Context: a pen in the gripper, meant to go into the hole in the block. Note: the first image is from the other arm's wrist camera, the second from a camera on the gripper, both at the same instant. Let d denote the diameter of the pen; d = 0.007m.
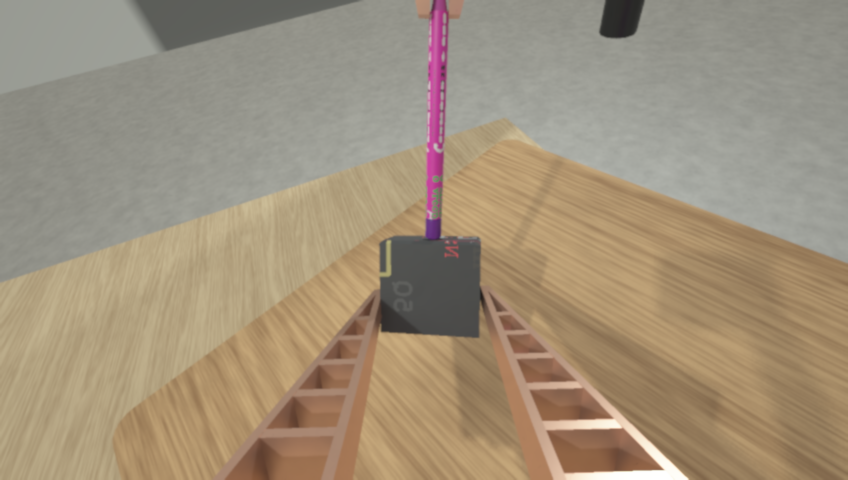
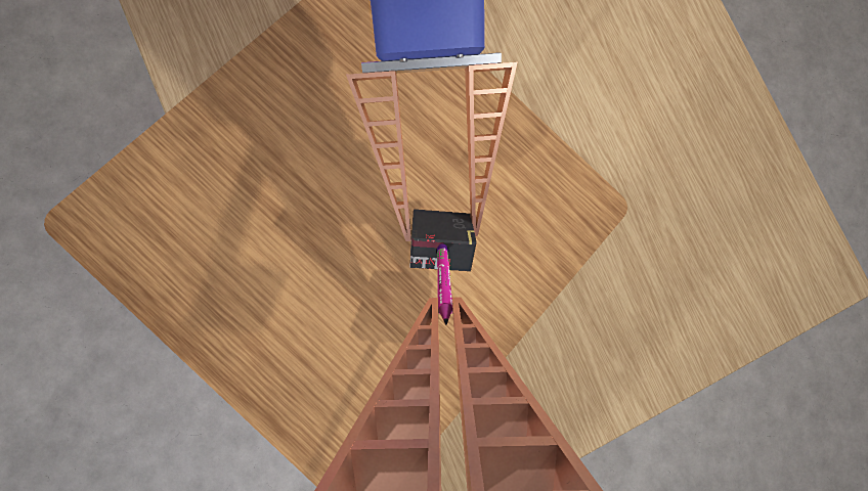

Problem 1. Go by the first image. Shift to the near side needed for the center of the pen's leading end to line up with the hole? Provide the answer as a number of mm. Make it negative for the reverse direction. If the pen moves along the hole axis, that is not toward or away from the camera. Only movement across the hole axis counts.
-2.7

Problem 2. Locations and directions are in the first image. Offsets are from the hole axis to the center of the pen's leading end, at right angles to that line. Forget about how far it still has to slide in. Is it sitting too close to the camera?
Yes

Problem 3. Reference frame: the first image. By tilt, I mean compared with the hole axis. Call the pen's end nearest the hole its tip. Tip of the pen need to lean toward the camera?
Yes

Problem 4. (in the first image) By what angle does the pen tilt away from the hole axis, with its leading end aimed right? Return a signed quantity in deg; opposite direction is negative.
-1
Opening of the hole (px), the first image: (432, 239)
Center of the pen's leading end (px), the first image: (433, 238)
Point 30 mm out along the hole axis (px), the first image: (432, 171)
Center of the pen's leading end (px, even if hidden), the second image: (442, 248)
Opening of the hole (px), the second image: (442, 250)
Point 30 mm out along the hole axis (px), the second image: (444, 278)
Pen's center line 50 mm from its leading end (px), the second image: (443, 278)
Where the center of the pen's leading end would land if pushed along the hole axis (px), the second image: (442, 247)
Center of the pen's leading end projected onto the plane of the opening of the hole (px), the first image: (433, 239)

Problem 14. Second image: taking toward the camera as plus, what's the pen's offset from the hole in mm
+2.7 mm

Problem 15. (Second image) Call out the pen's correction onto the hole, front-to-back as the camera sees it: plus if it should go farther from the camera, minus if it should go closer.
+2.7 mm
